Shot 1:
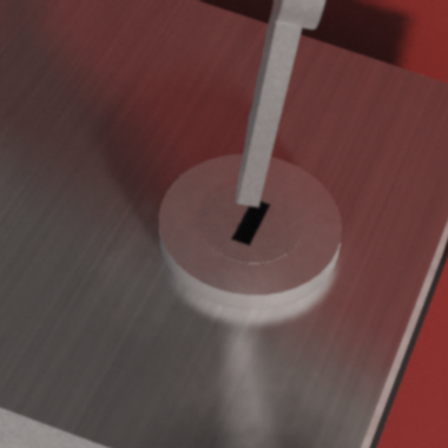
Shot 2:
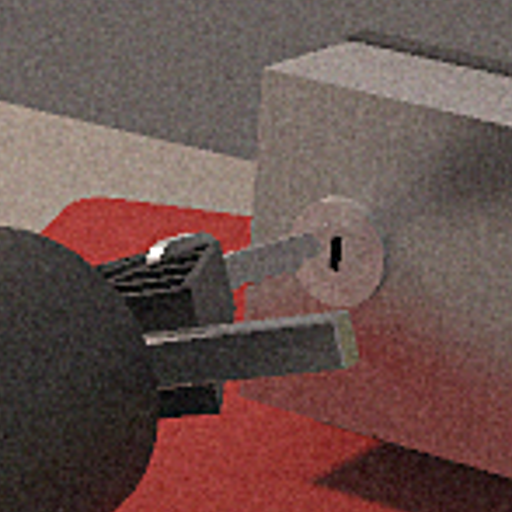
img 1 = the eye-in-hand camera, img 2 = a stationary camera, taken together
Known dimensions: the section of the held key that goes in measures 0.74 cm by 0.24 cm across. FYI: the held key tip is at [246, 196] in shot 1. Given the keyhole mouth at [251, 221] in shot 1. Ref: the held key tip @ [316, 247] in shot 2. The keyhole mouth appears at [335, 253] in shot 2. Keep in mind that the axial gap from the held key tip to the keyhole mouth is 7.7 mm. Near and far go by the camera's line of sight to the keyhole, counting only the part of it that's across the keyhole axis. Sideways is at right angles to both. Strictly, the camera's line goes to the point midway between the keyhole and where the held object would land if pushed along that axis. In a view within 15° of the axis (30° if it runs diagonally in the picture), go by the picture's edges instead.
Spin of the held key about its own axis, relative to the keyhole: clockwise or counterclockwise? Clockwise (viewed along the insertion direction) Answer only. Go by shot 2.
counterclockwise
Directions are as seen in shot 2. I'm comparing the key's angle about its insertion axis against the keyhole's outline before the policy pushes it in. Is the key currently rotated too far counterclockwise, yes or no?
Yes.
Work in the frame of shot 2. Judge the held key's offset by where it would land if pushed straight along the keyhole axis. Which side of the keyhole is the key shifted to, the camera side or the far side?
The camera side, 2 mm.
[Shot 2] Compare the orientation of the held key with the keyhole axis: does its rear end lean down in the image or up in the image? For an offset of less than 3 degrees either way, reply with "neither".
up
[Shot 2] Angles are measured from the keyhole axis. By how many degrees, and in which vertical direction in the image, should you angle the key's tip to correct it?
4° up
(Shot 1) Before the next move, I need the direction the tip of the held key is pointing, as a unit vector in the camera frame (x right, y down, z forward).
[-0.20, 0.42, 0.89]
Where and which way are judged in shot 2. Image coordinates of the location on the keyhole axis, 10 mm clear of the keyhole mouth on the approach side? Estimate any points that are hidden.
[310, 264]
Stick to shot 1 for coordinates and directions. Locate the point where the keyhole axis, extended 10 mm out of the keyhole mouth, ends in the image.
[255, 164]
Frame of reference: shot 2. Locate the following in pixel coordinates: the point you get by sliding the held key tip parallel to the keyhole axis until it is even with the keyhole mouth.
[336, 239]
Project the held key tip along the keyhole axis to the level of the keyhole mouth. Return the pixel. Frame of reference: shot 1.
[243, 239]
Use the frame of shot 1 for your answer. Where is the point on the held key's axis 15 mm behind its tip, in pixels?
[266, 104]
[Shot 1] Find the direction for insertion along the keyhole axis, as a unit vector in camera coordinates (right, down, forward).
[-0.10, 0.47, 0.88]
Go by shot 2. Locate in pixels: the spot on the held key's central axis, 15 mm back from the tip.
[271, 260]
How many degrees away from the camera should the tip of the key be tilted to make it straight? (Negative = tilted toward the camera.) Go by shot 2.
5°
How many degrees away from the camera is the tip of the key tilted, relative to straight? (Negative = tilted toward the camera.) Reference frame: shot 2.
-5°
